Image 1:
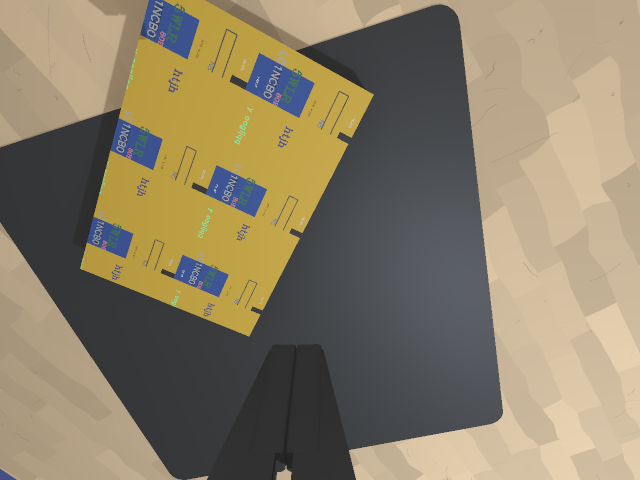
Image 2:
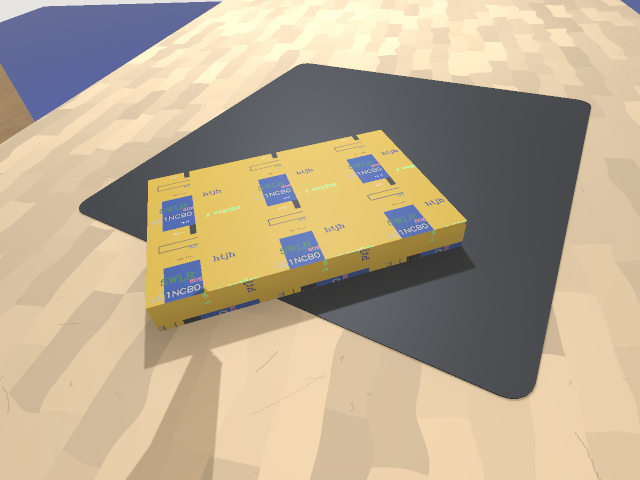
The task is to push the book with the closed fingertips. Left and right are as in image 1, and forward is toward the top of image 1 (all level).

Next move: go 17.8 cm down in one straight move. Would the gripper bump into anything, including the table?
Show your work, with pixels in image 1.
Path of the gripper's tip: (297, 352) to (313, 200)
Height above the table: 18.2 cm to 0.4 cm
After 15.8 cm, a finger hits the book at (311, 204).
Answer: Yes.
